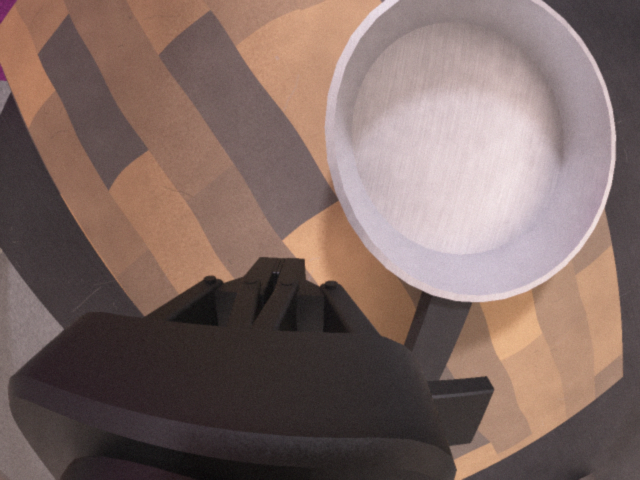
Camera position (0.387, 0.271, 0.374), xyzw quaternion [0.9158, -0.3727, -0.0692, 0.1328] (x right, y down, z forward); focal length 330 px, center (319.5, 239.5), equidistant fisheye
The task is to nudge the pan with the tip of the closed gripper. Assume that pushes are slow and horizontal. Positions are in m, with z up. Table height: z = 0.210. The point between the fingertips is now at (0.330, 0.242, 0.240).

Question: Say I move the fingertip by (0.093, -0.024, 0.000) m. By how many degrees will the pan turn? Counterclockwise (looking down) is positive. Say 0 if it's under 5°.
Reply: 0
